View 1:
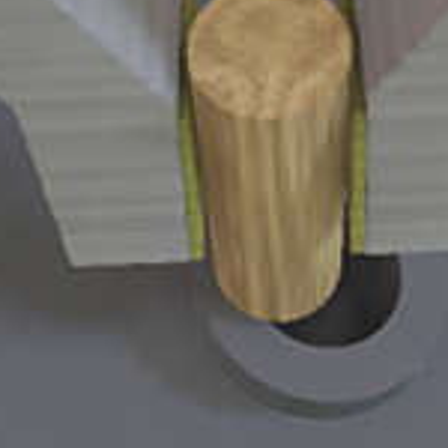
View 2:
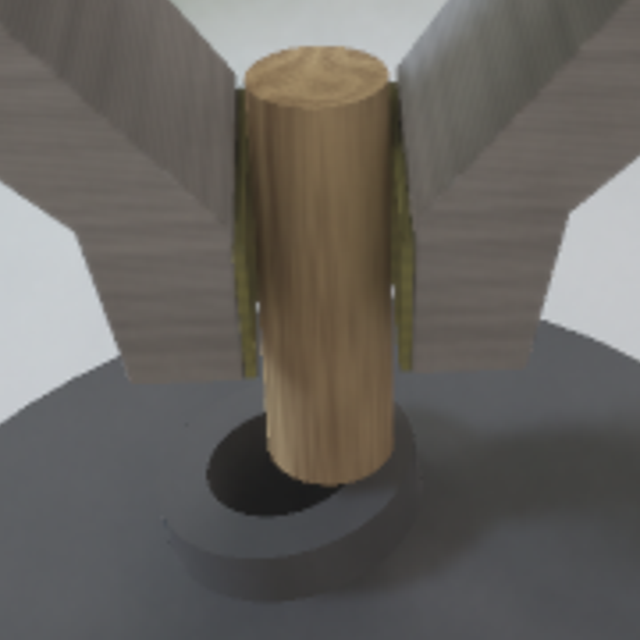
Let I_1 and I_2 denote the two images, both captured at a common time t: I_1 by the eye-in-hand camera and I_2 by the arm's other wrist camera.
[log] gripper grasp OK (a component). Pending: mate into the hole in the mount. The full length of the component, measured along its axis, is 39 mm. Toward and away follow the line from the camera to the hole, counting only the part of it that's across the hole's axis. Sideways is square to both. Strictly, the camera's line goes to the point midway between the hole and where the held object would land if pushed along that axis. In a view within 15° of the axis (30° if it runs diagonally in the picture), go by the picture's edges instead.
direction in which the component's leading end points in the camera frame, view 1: [0.02, 0.59, 0.80]
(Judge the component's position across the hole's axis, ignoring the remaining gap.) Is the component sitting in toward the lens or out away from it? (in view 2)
in
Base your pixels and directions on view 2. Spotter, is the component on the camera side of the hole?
Yes
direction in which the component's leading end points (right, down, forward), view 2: [0.03, 0.90, 0.43]
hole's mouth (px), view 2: (284, 458)
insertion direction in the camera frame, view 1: [-0.13, 0.58, 0.81]
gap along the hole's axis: 2 mm
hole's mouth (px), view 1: (325, 270)
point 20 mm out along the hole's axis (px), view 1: (364, 181)
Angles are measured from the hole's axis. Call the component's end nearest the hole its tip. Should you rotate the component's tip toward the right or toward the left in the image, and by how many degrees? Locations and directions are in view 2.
Toward the right, 8.6°
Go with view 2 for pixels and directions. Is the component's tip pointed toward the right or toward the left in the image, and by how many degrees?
Toward the left, 8.6°
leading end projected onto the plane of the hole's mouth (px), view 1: (275, 266)
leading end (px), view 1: (277, 260)
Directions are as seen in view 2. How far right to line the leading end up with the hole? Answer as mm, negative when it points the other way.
-5
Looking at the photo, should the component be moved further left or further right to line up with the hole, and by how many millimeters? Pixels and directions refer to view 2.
Further left, 5 mm
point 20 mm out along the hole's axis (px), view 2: (239, 287)
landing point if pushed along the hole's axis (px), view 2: (333, 452)
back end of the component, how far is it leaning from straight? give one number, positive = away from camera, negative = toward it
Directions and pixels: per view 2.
-2.4°
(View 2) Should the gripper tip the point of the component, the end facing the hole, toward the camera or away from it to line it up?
Toward the camera
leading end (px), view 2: (330, 439)
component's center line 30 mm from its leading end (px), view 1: (271, 106)
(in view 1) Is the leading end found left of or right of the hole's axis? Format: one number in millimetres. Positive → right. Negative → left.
-5
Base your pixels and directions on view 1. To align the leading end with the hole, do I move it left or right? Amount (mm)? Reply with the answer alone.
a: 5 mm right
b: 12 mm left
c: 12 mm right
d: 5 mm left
a
